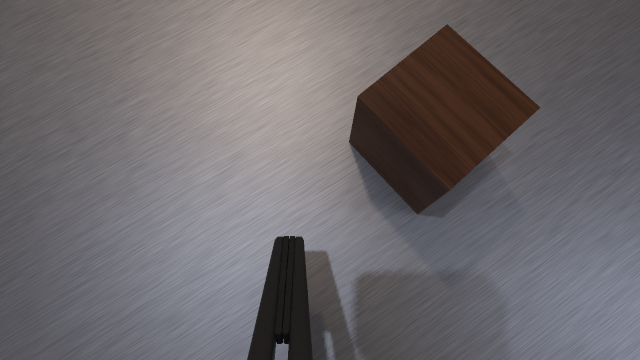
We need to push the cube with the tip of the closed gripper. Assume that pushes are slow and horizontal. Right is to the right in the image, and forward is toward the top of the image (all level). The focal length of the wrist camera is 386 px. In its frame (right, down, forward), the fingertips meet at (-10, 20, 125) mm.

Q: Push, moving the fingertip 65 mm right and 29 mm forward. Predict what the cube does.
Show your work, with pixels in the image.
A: The push goes from (289, 241) to (481, 156).
In the image, it goes mostly right.
The center of mass is at (430, 127). Projected to the push's height, it's at (440, 113).
The push's line passes below the center of mass.
Pushing right, below the center of mass, turns it counterclockwise.
Answer: It slides, and turns counterclockwise by about 35° (seen from above).

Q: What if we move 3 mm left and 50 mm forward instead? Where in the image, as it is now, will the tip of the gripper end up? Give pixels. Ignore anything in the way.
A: (284, 101)

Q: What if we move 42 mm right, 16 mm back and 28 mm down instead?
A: (404, 292)

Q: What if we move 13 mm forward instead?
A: (290, 200)

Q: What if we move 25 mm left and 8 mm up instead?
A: (203, 238)
